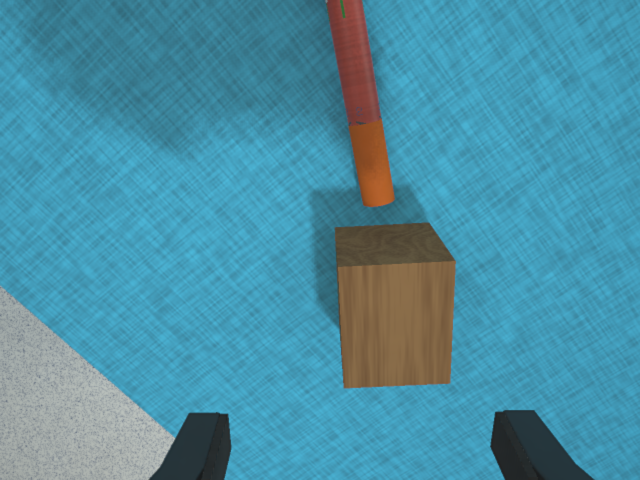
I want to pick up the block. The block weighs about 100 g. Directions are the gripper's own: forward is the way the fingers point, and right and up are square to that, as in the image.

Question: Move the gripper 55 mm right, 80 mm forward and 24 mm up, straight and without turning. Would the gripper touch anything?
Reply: No

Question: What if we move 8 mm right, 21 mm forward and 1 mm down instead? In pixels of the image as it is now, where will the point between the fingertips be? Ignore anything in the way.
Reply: [382, 384]

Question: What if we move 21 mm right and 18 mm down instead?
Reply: [435, 479]

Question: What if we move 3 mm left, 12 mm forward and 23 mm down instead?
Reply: [348, 462]

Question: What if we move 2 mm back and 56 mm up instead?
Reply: [366, 234]

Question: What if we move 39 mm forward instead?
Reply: [351, 347]

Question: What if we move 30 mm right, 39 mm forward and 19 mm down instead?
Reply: [436, 393]

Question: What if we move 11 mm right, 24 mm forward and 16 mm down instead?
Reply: [387, 414]
